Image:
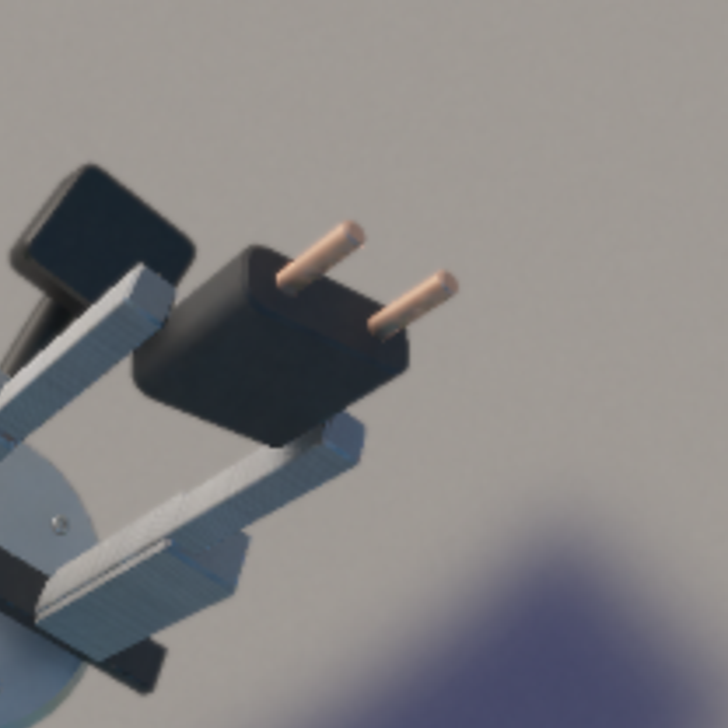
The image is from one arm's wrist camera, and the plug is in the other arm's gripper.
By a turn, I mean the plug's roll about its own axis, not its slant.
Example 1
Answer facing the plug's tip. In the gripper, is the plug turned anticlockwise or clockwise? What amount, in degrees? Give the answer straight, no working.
14.2° anticlockwise
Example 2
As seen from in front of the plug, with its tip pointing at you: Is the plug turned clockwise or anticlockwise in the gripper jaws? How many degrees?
14.2° anticlockwise
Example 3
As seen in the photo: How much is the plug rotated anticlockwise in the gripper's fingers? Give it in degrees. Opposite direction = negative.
+14.2
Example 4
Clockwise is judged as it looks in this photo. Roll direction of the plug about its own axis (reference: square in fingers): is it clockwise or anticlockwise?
anticlockwise
